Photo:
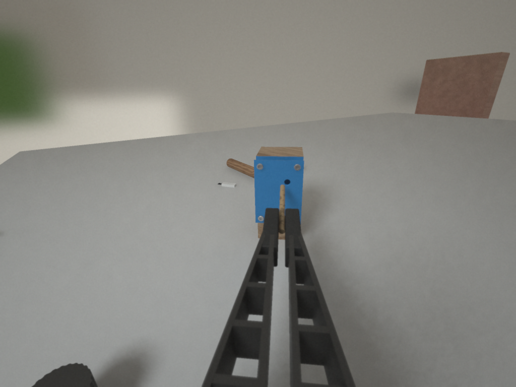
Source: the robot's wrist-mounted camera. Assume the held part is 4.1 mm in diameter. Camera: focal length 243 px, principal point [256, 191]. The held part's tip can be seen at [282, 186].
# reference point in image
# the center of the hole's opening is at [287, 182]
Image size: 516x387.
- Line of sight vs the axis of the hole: 21°
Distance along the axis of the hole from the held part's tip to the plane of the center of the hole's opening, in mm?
Can't tell exactly at this size: roughly 0 to 16 mm. A closer look would settle it.
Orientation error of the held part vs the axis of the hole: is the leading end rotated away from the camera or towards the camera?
Towards
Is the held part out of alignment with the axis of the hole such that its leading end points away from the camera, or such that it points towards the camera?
Towards
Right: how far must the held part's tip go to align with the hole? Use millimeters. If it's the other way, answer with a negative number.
+4
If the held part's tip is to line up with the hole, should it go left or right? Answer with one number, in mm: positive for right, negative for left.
+4
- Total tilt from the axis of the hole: 5°
